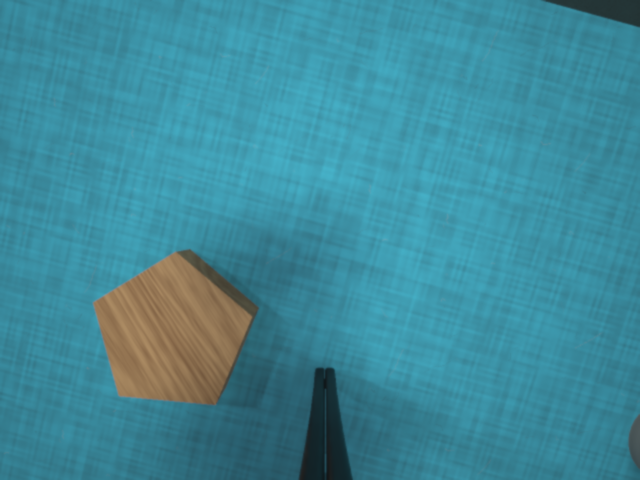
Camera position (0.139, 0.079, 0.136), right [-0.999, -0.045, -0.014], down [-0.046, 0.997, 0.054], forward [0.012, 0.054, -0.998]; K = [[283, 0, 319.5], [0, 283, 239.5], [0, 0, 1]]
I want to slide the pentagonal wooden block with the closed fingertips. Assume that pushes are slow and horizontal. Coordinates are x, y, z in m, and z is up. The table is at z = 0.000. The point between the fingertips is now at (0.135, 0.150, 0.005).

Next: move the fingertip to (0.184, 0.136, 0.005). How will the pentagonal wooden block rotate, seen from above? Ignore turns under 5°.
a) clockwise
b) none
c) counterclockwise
b

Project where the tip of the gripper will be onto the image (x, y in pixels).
(222, 338)
